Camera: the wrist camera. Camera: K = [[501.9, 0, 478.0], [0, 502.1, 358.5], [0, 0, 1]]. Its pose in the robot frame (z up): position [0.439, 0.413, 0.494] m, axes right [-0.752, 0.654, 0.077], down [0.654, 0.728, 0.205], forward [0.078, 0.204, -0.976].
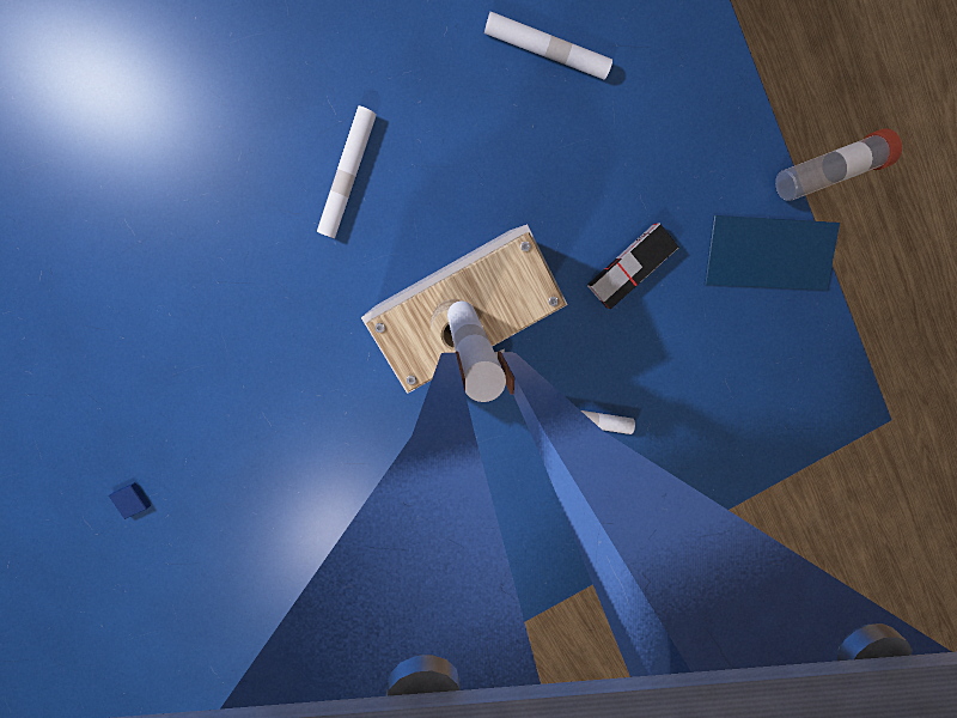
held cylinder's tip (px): (461, 314)
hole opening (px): (456, 335)
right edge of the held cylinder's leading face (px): (475, 314)
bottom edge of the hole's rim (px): (457, 348)
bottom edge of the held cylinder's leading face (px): (461, 328)
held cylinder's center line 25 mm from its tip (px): (466, 329)
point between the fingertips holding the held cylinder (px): (477, 358)
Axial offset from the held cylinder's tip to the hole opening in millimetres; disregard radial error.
Hard to tell when looking along the axis: roughly 1 to 24 mm. A side view would help.
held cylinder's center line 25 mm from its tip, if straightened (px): (464, 322)
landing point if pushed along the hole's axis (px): (460, 312)
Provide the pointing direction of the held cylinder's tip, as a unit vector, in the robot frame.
[-0.05, -0.10, -0.99]
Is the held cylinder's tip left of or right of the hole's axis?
right
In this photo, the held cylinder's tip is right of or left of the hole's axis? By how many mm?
2 mm right
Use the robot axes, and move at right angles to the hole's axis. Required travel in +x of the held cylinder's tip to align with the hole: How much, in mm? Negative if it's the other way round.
8
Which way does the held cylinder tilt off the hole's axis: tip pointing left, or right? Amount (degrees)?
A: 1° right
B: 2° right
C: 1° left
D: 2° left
D
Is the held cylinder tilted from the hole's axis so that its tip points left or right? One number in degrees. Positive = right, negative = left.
-2
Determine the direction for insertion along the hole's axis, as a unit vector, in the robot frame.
[0.00, 0.00, -1.00]
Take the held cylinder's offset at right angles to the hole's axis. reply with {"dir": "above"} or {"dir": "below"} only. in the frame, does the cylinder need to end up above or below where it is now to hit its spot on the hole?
{"dir": "below"}
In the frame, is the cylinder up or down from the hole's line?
It's up from the line in the frame.
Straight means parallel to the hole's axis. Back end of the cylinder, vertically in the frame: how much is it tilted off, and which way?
6°, down
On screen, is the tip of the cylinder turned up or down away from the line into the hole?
up
